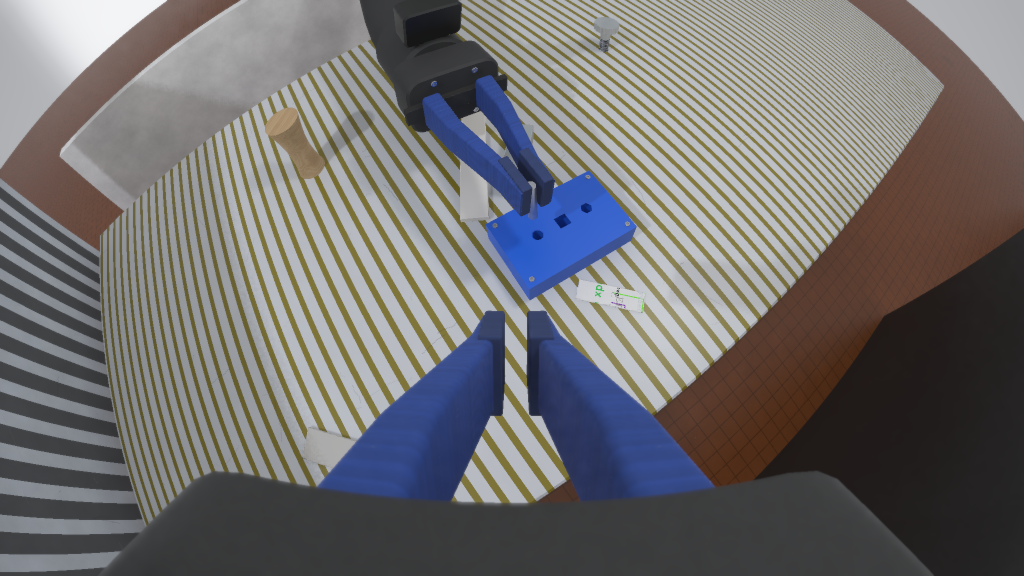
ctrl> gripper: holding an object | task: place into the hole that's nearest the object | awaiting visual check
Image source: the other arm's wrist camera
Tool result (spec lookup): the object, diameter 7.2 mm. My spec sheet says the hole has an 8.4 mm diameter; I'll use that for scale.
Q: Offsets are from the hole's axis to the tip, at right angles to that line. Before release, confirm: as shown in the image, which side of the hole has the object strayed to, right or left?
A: Left
